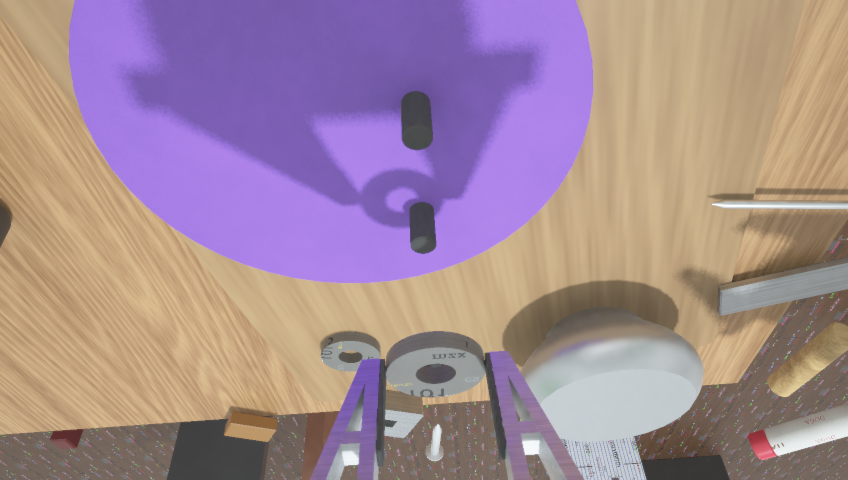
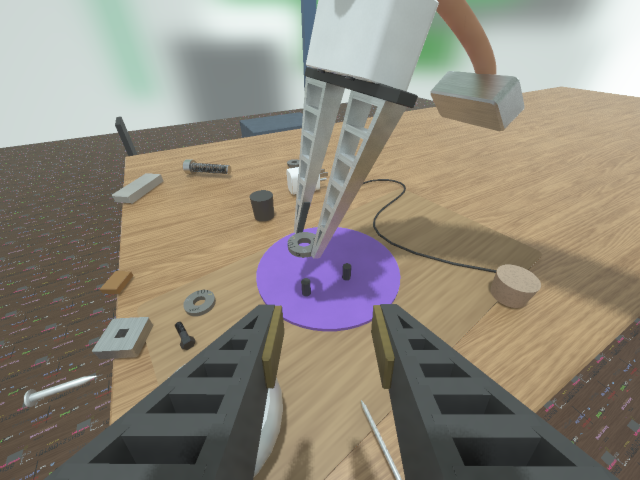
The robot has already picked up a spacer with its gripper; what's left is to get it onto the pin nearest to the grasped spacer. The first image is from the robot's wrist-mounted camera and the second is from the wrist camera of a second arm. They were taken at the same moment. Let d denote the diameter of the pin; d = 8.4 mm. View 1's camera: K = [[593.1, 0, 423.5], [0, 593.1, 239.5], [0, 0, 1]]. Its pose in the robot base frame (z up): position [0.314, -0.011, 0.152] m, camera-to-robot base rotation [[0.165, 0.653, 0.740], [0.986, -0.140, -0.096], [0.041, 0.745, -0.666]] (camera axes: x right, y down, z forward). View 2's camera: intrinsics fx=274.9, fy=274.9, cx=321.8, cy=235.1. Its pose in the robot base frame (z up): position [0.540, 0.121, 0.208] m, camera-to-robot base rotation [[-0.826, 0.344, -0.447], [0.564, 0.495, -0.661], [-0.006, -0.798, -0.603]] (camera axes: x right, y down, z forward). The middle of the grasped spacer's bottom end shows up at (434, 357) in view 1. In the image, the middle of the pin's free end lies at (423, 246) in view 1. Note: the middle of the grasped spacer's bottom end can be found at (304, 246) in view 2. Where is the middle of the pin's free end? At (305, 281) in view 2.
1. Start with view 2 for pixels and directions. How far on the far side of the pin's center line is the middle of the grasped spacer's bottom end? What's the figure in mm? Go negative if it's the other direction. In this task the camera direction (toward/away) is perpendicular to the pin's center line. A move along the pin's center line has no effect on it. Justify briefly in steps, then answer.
View 2: leading end at (304, 246), pin at (305, 281)
View 1: leading end at (434, 357), pin at (423, 246)
Let g be the gap along the axis, d the offset away from view 2's camera, and s the offset to the right in view 2
s ≈ 0.7 mm
In view 2 it looks 27.1 mm out along the axis: 0.69 g + 0.72 d = 27.1
In view 1 it looks 30.5 mm out along the axis: 0.75 g - 0.24 d - 0.61 s = 30.5
Solving: g = 40.8 mm, d = -1.4 mm
So: -1.4
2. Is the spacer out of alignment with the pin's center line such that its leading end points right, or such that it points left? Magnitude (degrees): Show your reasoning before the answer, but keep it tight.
Leading end at (304, 246)
10 mm back along its center line: (303, 237)
If it were straight, that would be at (303, 237)
The difference has a component of 0.0 px right
At about 1.28 px/mm, that's 0.0 / 1.28 = 0.0 mm
Its tail end leans asin(0.0 / 10) = 0° that way
So: 0°
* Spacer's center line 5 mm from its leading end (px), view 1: (435, 373)
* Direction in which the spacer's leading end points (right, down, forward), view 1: [-0.04, -0.74, 0.67]
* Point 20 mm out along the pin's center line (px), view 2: (304, 264)
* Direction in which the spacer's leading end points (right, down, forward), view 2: [0.01, 0.80, 0.60]
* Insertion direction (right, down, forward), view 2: [0.01, 0.80, 0.60]
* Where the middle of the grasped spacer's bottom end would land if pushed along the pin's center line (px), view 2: (306, 282)
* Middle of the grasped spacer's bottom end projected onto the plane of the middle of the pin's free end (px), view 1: (428, 246)
